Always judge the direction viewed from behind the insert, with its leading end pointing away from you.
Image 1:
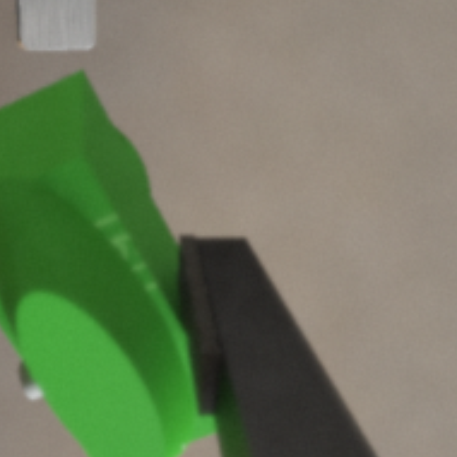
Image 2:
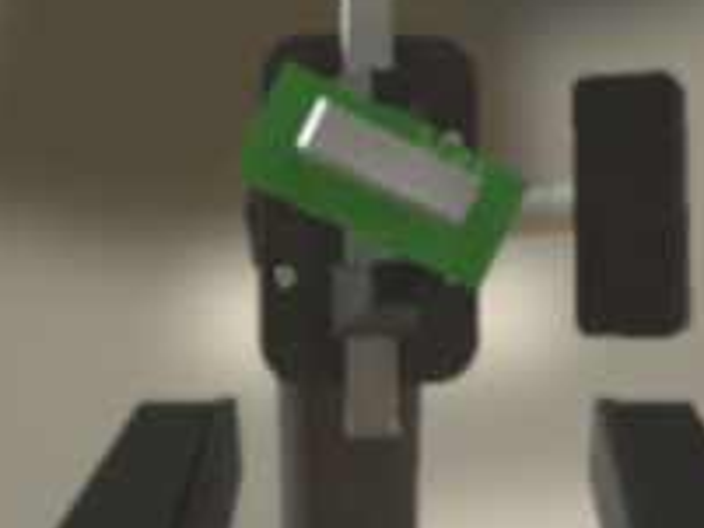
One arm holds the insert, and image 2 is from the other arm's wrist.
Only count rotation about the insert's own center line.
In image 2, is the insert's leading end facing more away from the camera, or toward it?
toward

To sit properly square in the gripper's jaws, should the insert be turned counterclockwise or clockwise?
clockwise

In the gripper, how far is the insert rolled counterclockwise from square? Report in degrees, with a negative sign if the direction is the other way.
27
